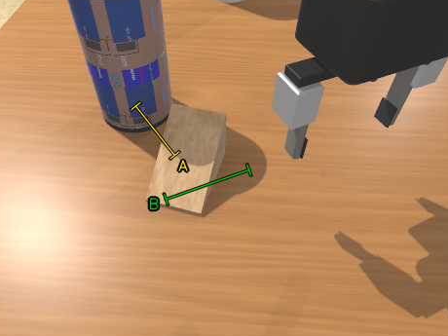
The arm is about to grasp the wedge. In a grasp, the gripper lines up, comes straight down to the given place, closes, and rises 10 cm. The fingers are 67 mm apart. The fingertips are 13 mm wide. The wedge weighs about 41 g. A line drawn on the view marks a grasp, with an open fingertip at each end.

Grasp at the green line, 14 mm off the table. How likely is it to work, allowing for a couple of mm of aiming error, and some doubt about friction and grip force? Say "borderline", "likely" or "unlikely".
unlikely
